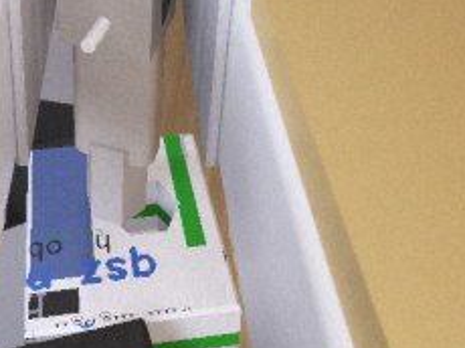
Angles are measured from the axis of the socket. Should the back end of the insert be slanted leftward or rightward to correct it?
It should be slanted leftward.
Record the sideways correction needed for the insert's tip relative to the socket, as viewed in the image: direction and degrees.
Right, 3°
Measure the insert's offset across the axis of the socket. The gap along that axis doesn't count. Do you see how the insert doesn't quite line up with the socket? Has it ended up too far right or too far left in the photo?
It's ended up too far left.
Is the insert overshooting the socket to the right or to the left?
left
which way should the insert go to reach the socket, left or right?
right
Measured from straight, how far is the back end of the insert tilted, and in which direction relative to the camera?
2°, away from the camera
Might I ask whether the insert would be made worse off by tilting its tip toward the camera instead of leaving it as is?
Yes
